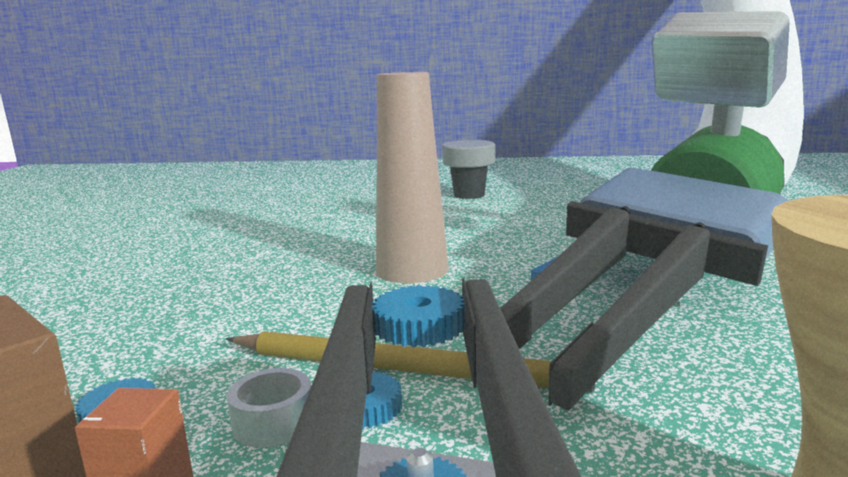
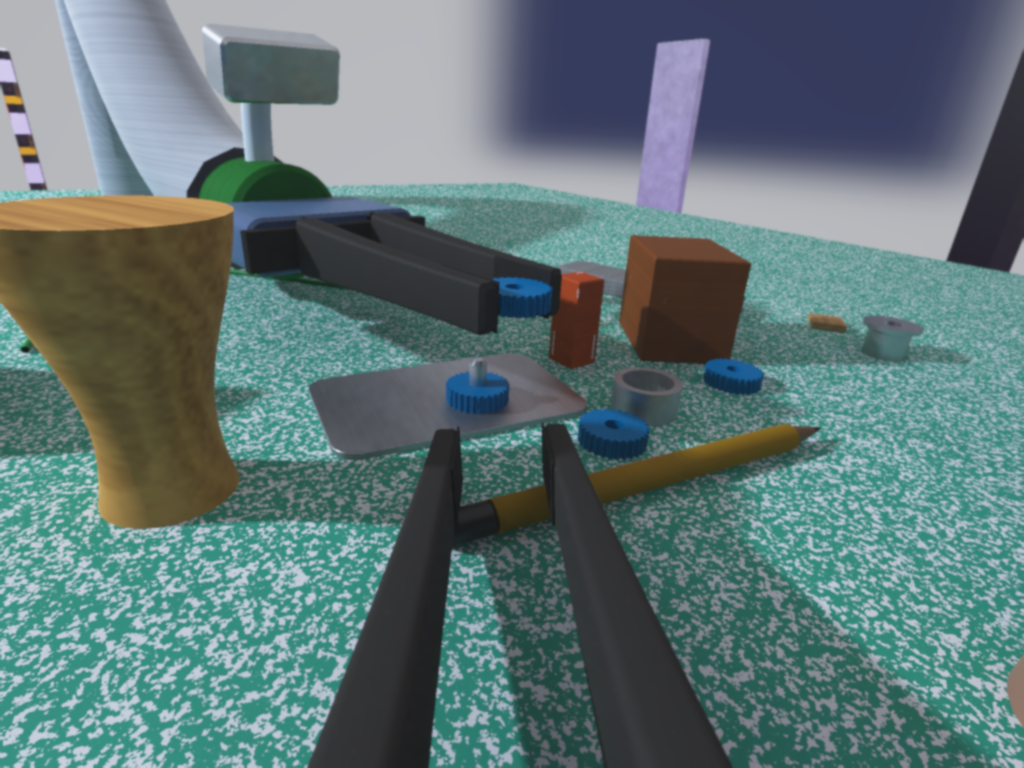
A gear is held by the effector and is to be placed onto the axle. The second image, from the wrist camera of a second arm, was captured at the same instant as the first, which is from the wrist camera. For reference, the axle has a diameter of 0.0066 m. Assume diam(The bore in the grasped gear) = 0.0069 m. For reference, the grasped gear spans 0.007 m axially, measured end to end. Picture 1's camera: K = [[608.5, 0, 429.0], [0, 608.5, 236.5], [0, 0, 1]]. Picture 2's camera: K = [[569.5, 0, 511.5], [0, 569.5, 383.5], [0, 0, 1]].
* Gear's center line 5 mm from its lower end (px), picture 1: x=418, y=309
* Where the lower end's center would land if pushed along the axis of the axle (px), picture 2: x=510, y=376
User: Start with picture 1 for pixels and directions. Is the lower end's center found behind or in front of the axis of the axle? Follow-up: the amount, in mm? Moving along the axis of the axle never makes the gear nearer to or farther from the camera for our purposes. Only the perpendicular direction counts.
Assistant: 19 mm behind
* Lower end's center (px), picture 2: x=514, y=306
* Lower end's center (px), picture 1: x=419, y=326
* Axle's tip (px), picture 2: x=478, y=359
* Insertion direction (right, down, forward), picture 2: [-0.05, 0.91, 0.41]
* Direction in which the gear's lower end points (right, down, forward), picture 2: [-0.05, 0.91, 0.42]
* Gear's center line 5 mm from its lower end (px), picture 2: x=515, y=292
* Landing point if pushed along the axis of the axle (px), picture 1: x=423, y=409
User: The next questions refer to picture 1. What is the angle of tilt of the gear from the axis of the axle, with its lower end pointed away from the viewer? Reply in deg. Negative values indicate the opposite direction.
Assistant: 0.0
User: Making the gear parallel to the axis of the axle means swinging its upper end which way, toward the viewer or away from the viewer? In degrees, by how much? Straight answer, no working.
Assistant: 0.0°
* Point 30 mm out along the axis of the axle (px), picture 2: x=480, y=281
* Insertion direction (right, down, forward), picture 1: [0.04, 0.96, 0.29]
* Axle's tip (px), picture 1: x=419, y=452
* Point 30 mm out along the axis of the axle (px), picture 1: x=414, y=344
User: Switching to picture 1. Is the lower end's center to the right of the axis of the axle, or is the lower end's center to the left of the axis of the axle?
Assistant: Right
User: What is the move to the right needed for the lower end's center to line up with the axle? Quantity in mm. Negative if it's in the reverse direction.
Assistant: -2
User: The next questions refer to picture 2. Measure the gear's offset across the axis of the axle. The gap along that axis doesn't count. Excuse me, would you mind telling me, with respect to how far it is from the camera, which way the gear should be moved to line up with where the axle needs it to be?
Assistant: Farther from the camera
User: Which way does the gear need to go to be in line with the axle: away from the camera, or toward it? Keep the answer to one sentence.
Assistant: It needs to go away from the camera.
